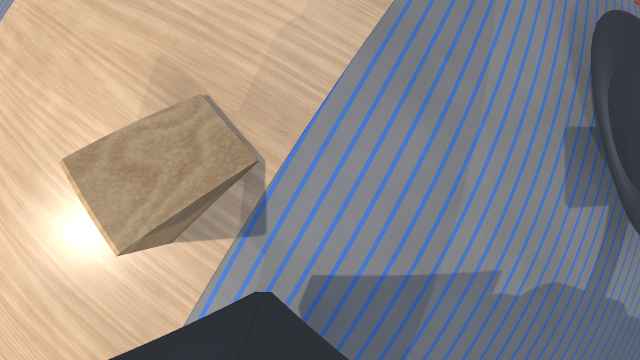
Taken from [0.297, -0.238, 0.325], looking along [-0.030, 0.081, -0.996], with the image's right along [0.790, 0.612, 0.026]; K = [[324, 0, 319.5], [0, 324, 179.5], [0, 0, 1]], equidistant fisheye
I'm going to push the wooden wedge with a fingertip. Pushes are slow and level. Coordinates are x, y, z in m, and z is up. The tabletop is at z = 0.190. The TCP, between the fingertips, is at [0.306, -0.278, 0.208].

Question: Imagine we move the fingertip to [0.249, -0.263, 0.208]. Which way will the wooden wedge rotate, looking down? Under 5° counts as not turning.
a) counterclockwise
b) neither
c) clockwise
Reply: a

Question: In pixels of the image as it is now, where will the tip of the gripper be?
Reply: [174, 179]

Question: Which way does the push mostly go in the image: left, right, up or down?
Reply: up

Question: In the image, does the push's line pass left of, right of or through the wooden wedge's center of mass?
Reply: Right of it
